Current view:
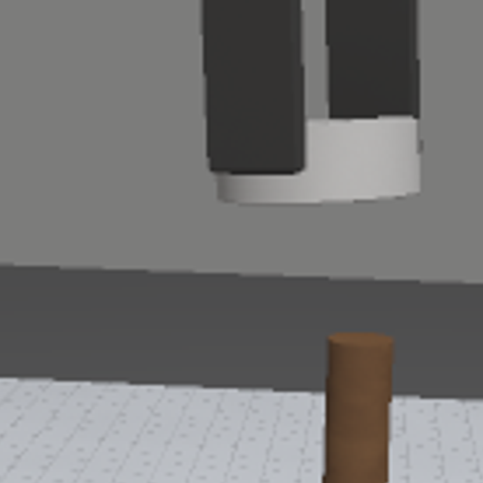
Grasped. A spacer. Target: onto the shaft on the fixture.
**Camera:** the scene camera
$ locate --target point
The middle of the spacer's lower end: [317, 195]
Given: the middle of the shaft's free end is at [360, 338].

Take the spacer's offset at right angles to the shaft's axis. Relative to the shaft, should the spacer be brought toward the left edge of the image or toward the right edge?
It should be brought toward the right edge.
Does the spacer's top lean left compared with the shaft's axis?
Yes
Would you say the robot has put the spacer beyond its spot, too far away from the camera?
No
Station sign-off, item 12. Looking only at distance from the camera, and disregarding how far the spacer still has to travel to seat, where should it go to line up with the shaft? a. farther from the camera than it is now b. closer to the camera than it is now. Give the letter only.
a
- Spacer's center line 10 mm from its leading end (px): [315, 134]
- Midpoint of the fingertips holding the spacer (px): [319, 165]
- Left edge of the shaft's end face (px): [327, 337]
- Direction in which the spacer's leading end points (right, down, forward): [0.04, 0.99, 0.14]
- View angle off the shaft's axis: 77.7 deg
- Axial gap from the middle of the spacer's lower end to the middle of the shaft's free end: 26 mm
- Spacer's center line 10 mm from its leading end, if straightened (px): [319, 134]
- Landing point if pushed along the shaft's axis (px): [312, 349]
